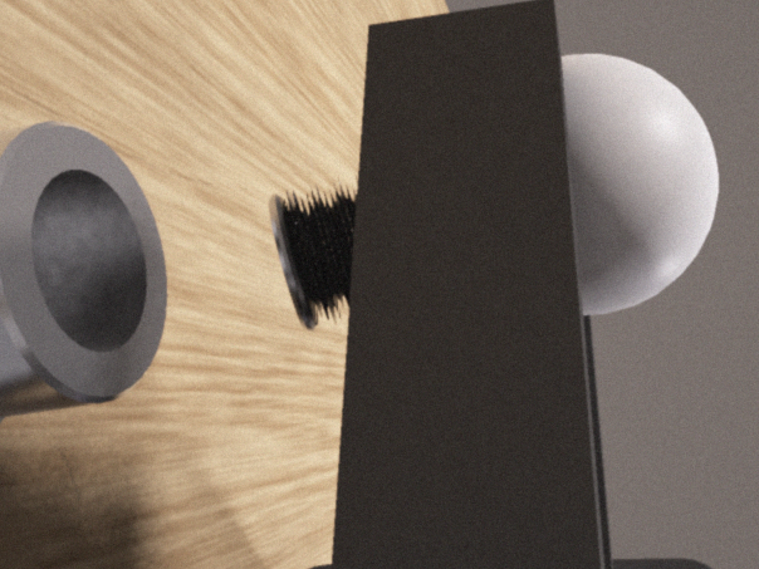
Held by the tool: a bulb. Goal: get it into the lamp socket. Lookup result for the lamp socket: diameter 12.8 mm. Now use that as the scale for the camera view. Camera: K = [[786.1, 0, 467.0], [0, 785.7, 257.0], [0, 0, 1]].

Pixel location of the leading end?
(287, 264)
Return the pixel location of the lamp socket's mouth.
(95, 260)
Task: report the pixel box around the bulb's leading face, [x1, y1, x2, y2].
[267, 195, 306, 332]
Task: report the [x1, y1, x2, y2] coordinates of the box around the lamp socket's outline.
[31, 170, 146, 351]
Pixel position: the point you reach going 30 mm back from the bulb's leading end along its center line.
(630, 173)
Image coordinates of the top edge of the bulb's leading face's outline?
(268, 195)
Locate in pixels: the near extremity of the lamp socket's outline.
(34, 268)
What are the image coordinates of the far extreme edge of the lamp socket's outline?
(144, 254)
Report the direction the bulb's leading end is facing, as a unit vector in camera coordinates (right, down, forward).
[-0.96, 0.26, -0.14]
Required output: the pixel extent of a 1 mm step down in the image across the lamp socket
14.4
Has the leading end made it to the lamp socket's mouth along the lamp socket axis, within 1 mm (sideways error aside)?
No
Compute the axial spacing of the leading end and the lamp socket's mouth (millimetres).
9.8 mm
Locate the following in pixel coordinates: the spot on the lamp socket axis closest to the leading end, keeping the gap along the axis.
(227, 237)
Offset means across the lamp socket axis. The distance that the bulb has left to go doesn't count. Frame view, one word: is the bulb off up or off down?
down
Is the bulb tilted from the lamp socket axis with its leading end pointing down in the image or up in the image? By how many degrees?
Down, 5 deg
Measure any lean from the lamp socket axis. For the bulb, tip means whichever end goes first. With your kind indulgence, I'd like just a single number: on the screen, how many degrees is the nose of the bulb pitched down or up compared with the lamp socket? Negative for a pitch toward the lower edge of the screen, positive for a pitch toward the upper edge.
-5°
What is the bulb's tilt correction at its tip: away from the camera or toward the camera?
The tip needs 16° away from the camera.
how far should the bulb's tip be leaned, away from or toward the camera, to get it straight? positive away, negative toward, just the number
+16°
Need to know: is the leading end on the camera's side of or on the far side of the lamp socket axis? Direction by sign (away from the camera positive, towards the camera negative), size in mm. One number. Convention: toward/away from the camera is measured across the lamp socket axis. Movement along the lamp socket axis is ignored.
10.4
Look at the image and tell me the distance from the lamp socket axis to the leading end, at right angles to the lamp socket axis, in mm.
10.7 mm
